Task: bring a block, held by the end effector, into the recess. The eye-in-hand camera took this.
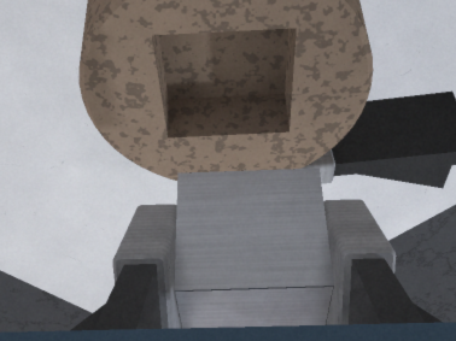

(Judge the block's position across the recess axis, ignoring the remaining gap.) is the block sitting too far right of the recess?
yes

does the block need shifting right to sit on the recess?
no

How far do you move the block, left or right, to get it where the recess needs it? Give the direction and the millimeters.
3.0 mm left

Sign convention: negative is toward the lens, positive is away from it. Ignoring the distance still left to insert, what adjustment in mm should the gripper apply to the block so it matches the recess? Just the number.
-7.4

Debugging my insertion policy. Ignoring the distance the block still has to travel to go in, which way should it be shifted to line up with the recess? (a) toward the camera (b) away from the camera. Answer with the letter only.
a
